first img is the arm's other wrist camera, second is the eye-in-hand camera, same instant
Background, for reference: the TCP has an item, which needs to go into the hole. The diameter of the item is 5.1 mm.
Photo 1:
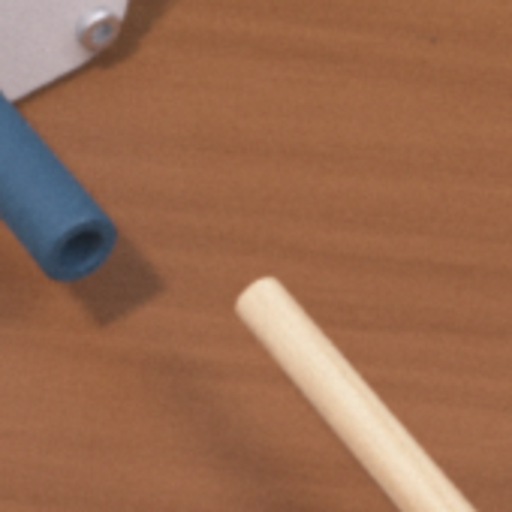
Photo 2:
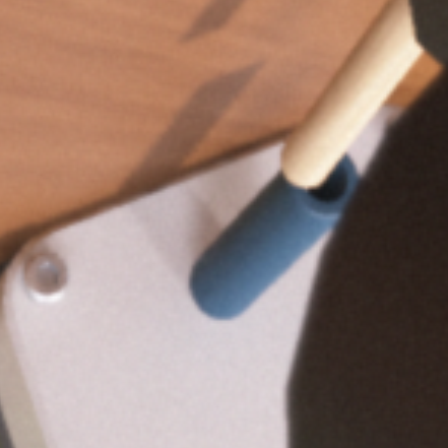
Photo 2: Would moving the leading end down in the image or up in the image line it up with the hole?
up
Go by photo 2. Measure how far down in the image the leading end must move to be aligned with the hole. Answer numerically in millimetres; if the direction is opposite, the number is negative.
-6
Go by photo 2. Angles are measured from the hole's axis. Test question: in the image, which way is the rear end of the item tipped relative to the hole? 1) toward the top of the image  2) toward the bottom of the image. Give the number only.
1
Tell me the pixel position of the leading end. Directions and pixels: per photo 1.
(257, 297)
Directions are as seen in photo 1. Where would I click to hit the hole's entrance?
(81, 250)
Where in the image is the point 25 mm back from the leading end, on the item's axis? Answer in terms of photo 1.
(410, 478)
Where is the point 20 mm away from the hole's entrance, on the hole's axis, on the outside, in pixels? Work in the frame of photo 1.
(186, 377)
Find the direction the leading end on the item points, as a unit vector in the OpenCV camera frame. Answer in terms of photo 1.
[-0.62, -0.62, 0.48]
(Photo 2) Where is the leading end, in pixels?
(303, 161)
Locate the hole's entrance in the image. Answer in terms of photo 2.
(325, 178)
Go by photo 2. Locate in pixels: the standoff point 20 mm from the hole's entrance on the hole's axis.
(394, 108)
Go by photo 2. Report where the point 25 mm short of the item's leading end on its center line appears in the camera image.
(390, 43)
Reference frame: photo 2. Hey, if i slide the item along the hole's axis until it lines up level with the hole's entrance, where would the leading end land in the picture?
(248, 219)
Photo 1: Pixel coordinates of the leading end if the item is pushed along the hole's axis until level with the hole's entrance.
(166, 195)
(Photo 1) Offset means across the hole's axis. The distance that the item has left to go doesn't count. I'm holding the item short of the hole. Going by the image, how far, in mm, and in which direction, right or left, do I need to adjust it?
10 mm, left
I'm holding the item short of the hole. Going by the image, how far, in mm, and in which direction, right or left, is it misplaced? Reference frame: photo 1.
10 mm, right
